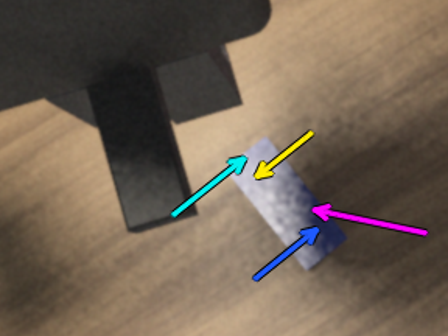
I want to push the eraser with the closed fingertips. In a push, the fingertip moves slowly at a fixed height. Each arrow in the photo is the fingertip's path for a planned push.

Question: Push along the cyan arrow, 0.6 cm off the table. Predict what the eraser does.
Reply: It slides, and turns clockwise by about 25° (seen from above).
